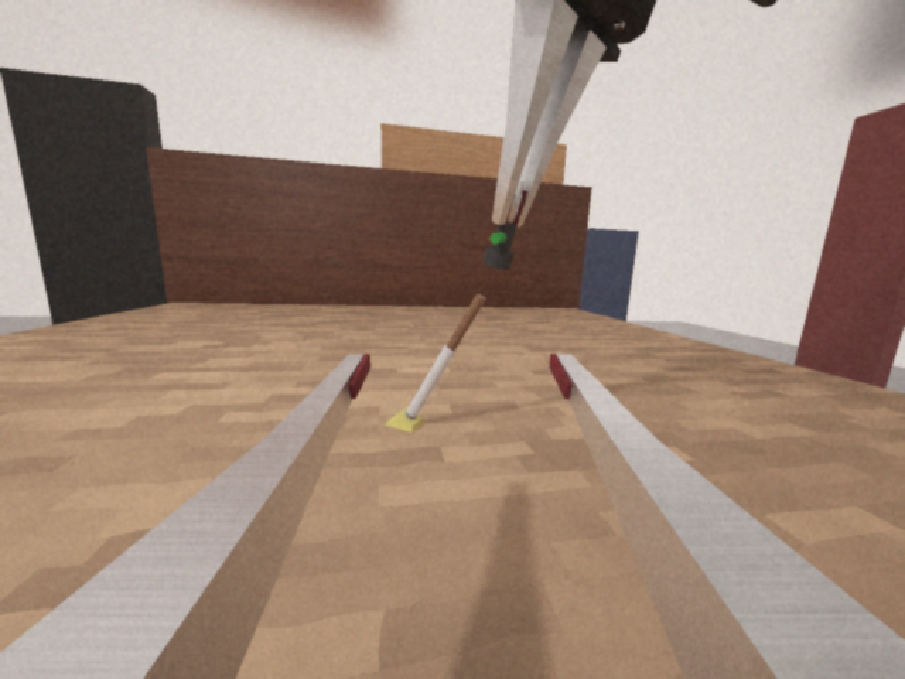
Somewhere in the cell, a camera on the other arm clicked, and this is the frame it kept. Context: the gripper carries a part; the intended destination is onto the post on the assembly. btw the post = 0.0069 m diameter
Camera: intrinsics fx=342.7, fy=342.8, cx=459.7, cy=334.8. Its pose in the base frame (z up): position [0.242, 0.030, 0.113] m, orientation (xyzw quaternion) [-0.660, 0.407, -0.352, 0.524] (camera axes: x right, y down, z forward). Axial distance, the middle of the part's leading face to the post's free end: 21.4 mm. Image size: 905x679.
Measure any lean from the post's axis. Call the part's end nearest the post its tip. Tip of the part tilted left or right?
Right

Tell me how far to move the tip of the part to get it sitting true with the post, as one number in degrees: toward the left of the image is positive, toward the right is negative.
15°

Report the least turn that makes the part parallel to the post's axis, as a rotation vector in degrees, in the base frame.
[13, 7, 4]

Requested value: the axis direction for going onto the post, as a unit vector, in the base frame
[0.00, 0.49, -0.87]

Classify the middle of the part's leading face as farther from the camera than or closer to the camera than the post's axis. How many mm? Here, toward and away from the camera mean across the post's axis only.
Unclear from this view: somewhere between 11 mm closer and 4 mm farther. I'd look again from closer, or from another side.
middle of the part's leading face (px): (496, 265)
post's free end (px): (481, 296)
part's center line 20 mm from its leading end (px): (505, 232)
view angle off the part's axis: 78 degrees
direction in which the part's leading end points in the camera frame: [-0.23, 0.88, 0.42]
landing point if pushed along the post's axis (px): (479, 294)
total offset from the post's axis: 2 mm
